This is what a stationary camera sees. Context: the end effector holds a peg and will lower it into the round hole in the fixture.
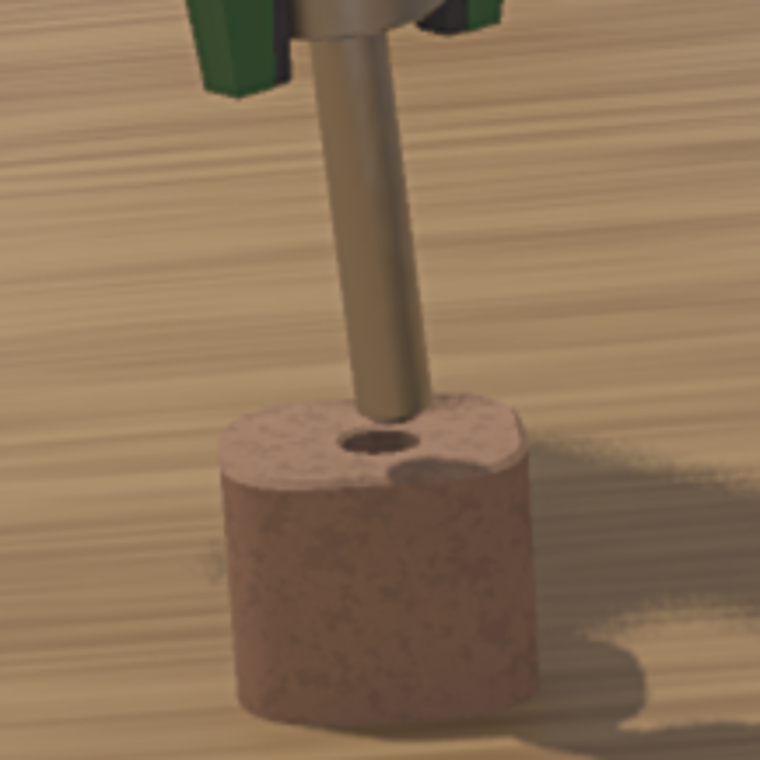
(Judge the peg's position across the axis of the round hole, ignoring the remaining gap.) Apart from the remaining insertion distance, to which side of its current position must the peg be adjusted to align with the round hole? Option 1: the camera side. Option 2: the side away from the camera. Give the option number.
2
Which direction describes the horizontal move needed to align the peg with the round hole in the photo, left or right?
Left
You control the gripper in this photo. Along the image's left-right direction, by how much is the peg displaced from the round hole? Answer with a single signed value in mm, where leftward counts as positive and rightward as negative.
-1.6 mm
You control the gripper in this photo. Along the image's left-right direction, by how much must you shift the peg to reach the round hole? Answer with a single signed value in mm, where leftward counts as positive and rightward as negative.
+1.6 mm
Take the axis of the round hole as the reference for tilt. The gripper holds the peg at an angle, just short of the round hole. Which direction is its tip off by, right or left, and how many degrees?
Right, 3 degrees
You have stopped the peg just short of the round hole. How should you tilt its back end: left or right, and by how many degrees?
Right, 3°
